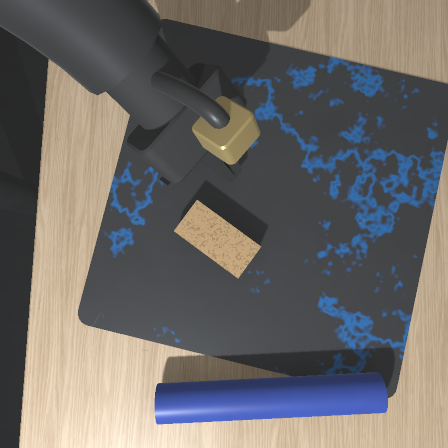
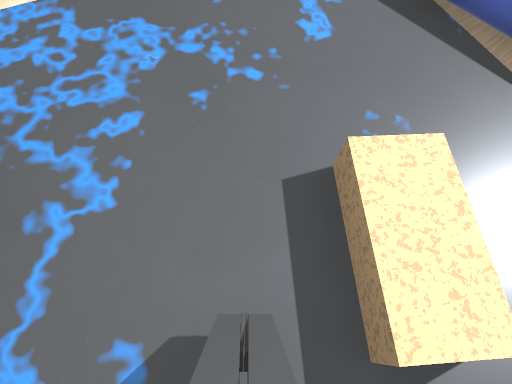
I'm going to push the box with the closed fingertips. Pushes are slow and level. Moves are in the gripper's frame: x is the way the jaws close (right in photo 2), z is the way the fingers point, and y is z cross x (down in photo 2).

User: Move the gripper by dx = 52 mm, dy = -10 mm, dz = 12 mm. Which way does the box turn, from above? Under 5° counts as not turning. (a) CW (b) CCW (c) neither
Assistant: b
